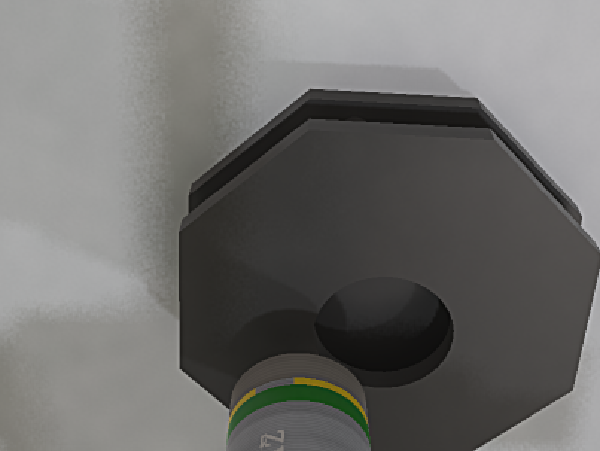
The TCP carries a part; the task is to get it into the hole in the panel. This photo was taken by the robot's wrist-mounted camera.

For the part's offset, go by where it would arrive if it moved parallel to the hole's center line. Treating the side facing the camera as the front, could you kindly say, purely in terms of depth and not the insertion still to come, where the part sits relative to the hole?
Behind it

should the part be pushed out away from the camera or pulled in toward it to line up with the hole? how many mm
pulled in toward the camera, 3 mm

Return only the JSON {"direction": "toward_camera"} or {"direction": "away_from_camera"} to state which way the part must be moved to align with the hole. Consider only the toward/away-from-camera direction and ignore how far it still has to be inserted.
{"direction": "toward_camera"}

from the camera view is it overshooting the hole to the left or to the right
to the left

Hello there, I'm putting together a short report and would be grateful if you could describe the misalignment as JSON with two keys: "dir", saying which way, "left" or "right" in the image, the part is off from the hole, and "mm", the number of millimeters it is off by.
{"dir": "left", "mm": 15}

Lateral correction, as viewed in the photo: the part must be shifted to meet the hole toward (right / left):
Right
